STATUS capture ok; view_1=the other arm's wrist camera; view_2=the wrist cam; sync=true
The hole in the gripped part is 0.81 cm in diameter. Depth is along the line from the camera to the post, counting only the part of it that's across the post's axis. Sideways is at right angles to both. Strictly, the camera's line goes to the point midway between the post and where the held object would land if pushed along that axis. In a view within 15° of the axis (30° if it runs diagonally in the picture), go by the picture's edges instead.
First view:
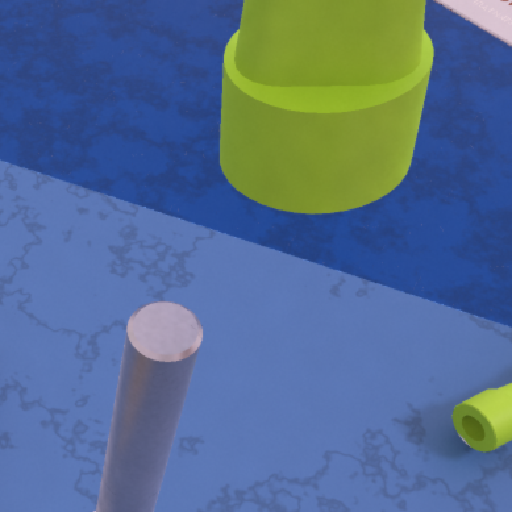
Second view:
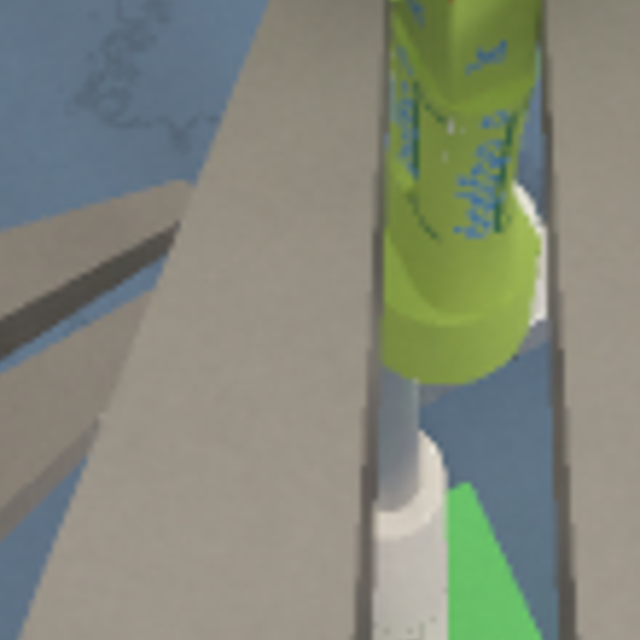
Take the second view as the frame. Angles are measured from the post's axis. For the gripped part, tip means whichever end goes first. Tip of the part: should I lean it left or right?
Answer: Right.
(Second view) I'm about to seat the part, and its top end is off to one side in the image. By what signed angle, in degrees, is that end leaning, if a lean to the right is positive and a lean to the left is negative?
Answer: 3°
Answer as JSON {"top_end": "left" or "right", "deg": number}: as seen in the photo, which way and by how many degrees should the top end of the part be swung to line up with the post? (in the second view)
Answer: {"top_end": "left", "deg": 3}
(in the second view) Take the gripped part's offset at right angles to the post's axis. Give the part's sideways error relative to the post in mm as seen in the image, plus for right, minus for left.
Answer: +6 mm
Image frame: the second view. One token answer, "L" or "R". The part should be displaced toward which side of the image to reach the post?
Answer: L
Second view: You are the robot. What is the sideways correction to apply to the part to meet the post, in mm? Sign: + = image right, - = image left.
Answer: -6 mm
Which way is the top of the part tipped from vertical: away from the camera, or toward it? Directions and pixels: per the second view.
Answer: away
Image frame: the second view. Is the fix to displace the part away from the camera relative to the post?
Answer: Yes
